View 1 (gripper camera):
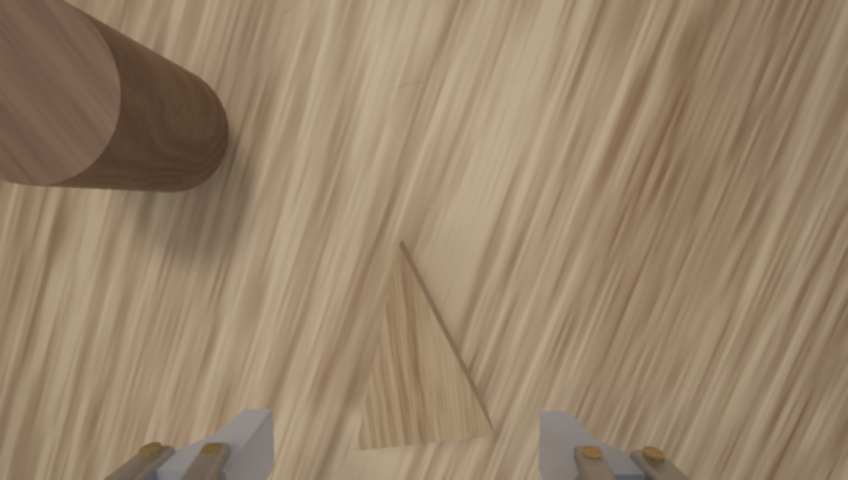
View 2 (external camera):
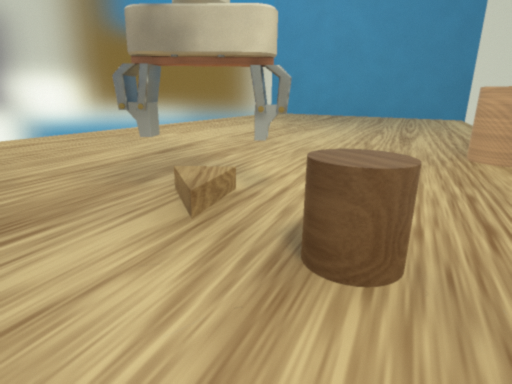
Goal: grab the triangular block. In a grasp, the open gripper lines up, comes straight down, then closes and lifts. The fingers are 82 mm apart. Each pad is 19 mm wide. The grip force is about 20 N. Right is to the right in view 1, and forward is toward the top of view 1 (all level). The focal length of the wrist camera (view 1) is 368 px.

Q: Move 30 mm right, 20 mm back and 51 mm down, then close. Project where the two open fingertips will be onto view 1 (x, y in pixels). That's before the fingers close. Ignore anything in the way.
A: (388, 410) and (570, 411)

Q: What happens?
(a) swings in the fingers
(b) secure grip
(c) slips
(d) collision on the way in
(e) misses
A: d

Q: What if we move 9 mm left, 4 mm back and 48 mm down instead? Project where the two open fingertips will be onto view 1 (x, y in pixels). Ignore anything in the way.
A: (298, 378) and (485, 379)

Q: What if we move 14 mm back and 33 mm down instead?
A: (308, 419) and (513, 421)
